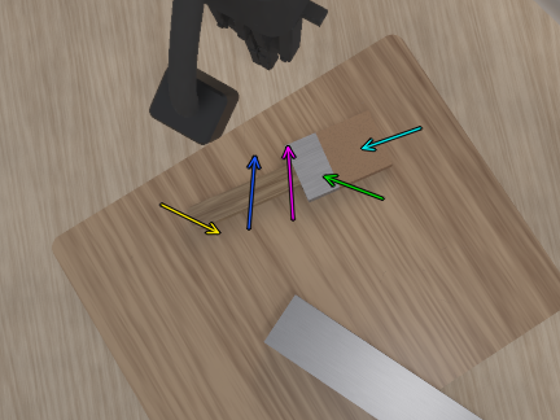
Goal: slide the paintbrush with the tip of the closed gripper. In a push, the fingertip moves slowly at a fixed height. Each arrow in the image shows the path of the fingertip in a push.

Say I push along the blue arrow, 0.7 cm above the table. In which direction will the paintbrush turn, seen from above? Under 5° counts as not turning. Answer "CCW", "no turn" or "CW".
CW
